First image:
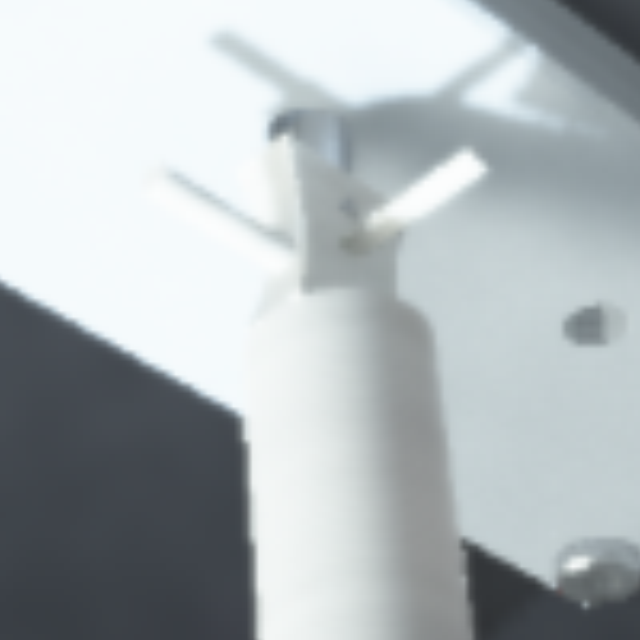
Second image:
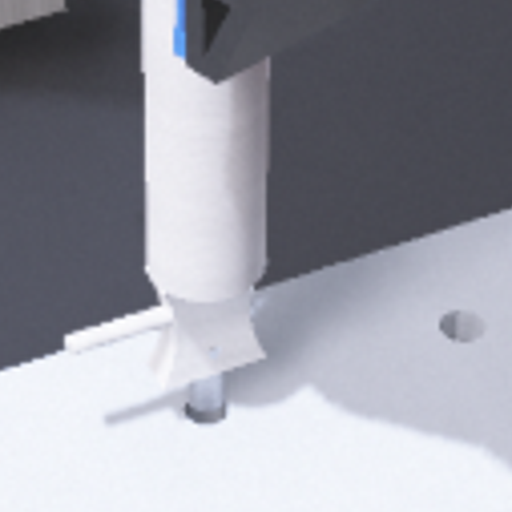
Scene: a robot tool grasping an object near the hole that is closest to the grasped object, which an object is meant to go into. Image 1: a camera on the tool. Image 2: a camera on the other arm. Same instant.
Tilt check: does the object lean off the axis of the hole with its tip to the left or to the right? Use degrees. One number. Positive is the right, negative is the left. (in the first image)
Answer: -2
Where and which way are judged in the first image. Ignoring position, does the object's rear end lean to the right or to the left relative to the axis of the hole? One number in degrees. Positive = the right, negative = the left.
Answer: 2
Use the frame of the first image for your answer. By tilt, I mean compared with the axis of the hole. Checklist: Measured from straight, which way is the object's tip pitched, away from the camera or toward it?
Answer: The tip is pitched 2° away from the camera.
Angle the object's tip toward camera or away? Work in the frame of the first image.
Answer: toward
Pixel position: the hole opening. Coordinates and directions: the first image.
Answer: (299, 133)
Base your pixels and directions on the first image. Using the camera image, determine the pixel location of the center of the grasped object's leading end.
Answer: (318, 130)
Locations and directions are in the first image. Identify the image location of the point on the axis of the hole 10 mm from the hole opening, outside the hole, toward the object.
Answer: (304, 258)
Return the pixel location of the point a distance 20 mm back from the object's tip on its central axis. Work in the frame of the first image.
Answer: (342, 383)
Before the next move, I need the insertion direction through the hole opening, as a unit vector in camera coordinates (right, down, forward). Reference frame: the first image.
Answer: [0.04, -0.83, 0.56]
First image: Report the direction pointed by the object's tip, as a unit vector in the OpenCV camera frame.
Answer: [0.01, -0.81, 0.59]
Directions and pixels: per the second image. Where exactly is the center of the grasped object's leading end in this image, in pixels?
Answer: (205, 399)
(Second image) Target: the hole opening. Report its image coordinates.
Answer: (206, 409)
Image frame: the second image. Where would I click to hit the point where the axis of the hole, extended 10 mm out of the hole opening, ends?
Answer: (208, 337)
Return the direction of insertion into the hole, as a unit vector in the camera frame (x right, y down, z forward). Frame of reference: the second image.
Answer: [0.08, 0.69, 0.71]
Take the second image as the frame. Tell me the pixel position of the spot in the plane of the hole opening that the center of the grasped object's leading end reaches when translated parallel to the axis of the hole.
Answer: (205, 401)
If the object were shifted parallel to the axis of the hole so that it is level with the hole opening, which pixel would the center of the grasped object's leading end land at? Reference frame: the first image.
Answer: (318, 127)
